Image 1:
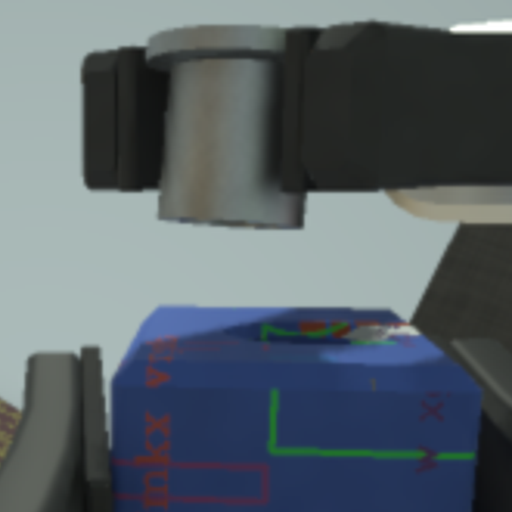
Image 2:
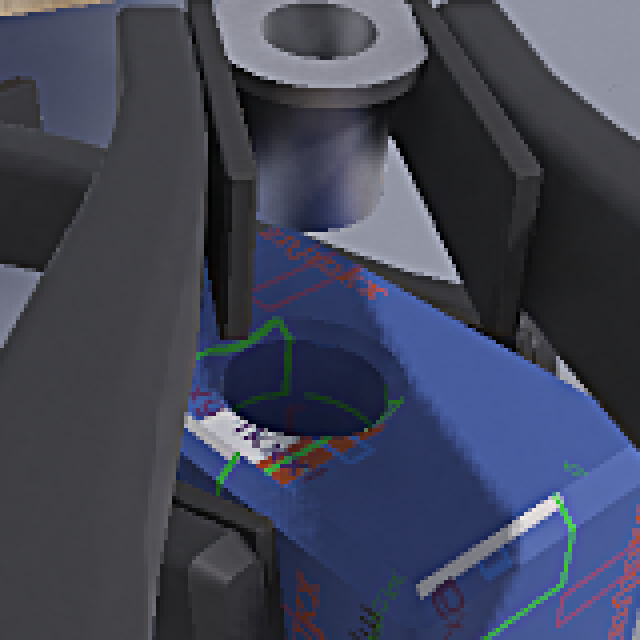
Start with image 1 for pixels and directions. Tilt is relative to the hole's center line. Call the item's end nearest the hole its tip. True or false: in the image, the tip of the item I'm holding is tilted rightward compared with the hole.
False
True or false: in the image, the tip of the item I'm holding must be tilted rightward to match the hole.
True
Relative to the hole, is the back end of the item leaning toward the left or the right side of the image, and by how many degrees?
Toward the right side, 4 degrees
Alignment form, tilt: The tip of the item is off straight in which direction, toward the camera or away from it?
The tip is off straight by 5° toward the camera.
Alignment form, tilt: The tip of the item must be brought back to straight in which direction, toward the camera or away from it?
The tip must be brought back 5° away from the camera.
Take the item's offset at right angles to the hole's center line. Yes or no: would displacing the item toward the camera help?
No
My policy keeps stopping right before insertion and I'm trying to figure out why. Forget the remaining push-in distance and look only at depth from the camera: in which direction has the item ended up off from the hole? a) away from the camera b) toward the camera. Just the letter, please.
b
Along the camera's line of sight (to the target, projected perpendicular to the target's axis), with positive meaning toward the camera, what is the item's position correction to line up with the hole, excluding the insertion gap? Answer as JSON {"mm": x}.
{"mm": -10.4}
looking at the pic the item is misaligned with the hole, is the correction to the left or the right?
to the right
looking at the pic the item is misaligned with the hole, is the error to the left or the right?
to the left
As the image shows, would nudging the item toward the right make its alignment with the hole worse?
No
